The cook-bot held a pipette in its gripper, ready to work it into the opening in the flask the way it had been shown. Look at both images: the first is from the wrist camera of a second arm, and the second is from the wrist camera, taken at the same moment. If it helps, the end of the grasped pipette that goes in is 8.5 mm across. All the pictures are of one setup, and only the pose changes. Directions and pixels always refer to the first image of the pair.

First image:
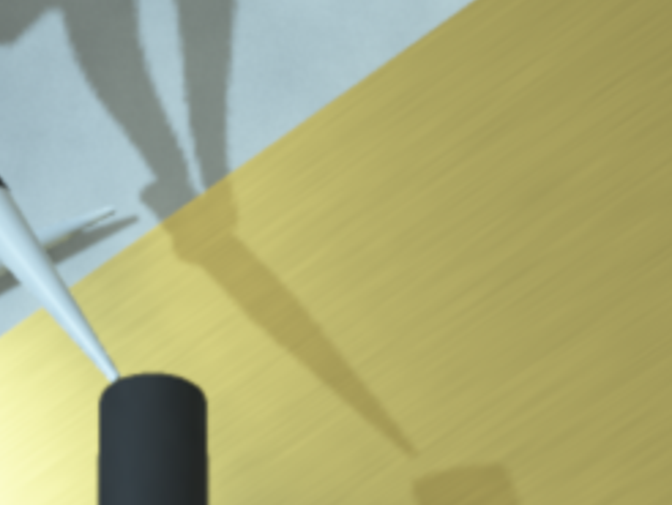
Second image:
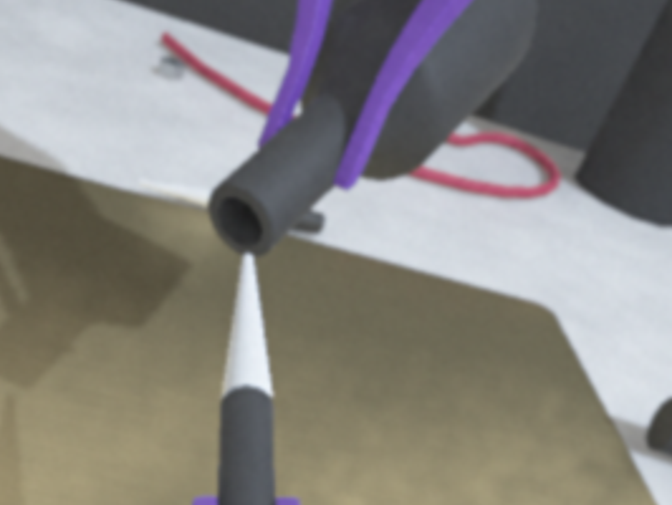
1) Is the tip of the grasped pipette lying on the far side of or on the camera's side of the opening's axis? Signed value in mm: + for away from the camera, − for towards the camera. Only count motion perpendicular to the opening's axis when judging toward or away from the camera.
3
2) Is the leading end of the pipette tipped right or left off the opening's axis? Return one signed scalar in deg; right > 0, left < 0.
33.8

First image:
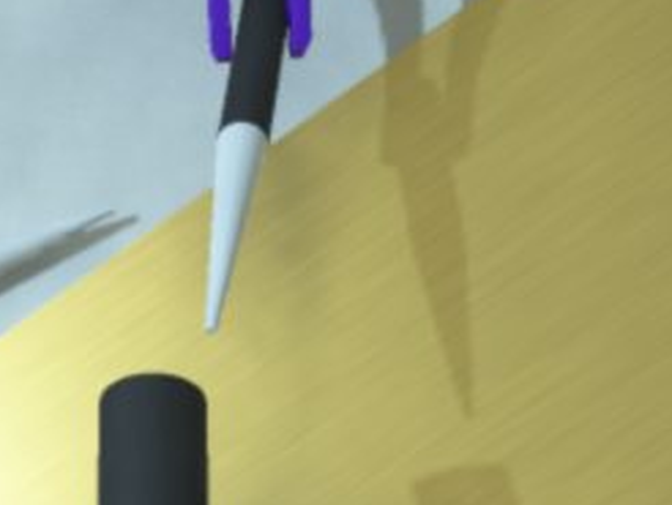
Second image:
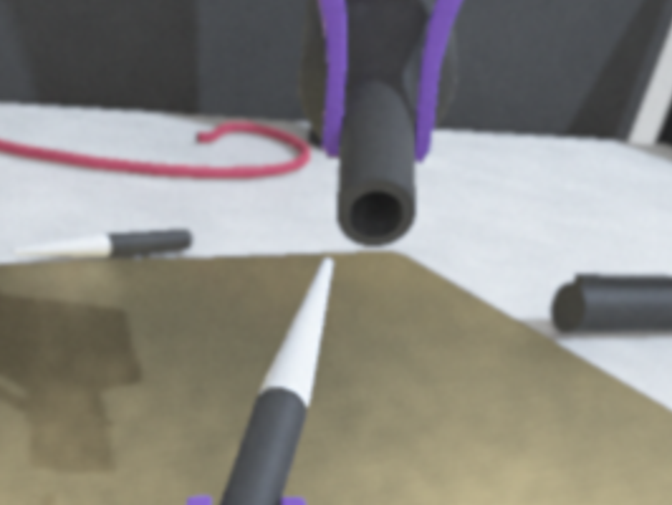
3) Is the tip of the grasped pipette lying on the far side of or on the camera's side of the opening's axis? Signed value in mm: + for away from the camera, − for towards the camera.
2
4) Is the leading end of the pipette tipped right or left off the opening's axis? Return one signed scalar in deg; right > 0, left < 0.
-9.4

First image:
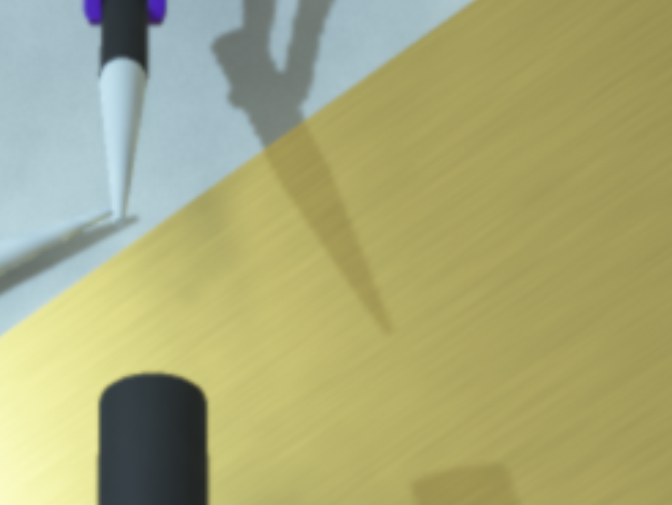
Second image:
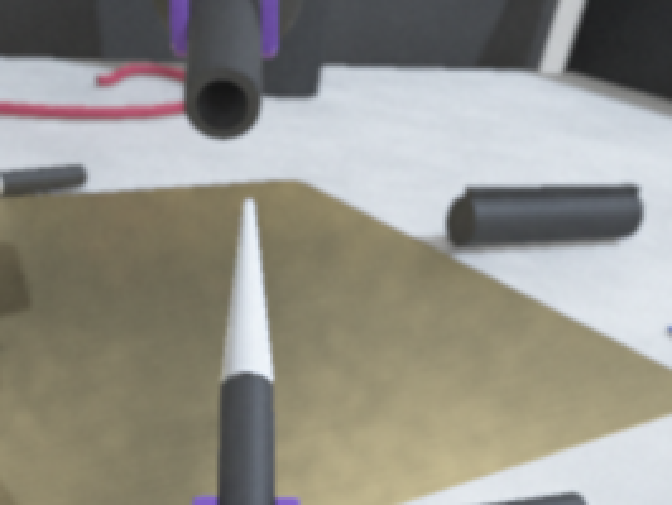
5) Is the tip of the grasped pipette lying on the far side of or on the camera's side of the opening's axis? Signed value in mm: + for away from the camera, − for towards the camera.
0
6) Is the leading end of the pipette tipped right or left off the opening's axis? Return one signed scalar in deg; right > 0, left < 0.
-0.3

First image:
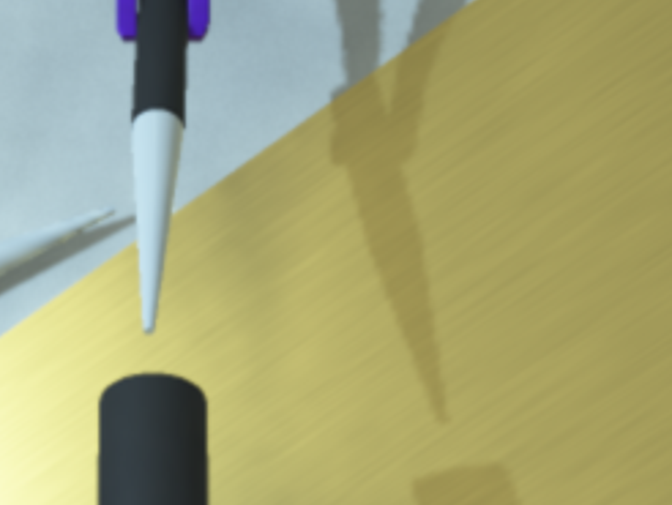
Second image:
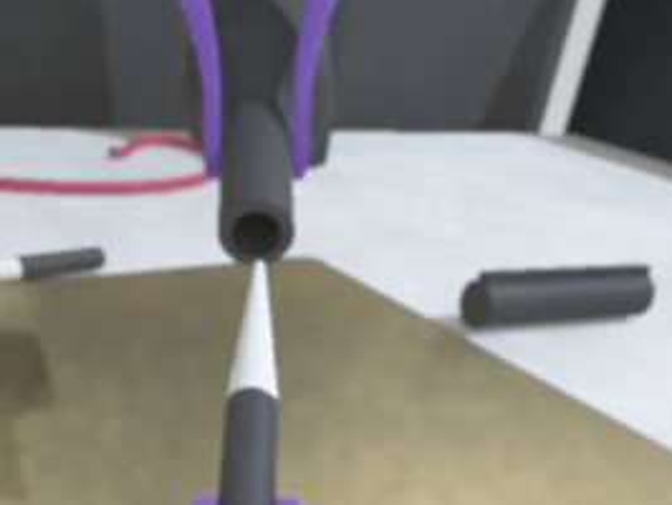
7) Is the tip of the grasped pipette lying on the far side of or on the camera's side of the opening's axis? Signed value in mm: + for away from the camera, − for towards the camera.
-1
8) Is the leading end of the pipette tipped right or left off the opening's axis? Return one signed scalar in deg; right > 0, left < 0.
-2.1
